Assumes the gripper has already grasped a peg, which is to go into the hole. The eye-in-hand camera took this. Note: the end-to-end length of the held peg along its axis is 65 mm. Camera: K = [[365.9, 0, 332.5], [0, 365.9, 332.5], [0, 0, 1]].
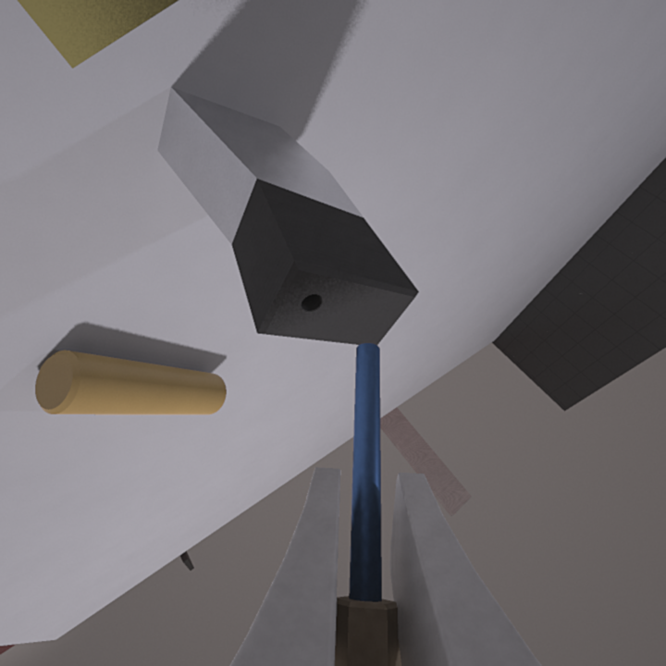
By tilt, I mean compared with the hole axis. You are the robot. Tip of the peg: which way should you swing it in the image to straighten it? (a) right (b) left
b
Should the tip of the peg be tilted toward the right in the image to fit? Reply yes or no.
no
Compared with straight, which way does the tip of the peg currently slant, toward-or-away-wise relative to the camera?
Toward the camera
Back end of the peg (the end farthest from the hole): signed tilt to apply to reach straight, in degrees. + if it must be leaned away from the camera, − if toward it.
-3°
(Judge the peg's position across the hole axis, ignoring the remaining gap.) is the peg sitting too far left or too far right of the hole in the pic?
too far right
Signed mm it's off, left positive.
-6.2 mm
